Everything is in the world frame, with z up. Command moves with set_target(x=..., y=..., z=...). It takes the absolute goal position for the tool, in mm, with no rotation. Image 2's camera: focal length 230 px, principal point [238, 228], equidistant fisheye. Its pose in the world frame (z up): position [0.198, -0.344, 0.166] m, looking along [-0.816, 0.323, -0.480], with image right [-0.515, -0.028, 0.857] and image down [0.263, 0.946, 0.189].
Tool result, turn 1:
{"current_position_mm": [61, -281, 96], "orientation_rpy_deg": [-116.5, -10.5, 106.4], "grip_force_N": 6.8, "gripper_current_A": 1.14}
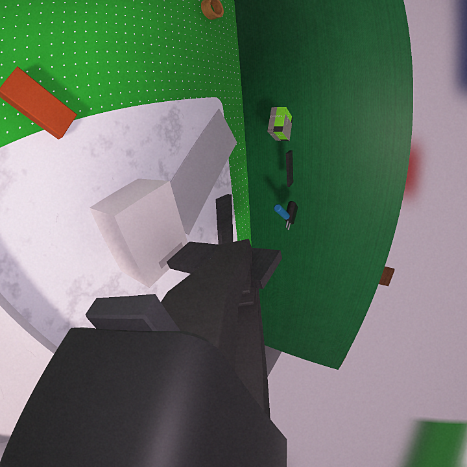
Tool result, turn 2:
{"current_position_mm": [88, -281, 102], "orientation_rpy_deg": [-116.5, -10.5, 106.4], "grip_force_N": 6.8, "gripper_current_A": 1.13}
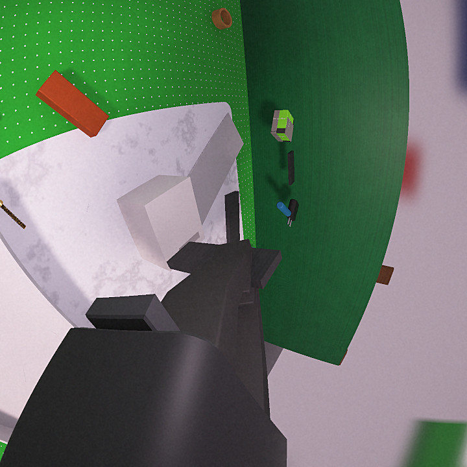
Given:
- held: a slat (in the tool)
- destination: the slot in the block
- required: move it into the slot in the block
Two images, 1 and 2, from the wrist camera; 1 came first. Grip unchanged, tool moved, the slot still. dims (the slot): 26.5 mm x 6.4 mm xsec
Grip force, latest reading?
6.8 N
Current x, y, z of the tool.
[88, -281, 102]
